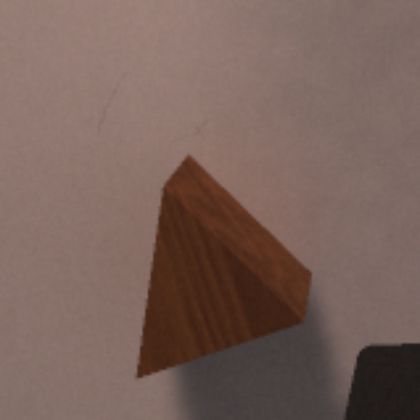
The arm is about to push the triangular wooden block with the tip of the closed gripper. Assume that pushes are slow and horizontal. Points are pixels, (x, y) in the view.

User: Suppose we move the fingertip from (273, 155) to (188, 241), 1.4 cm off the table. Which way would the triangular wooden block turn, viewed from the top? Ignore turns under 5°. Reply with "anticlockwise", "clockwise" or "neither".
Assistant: anticlockwise
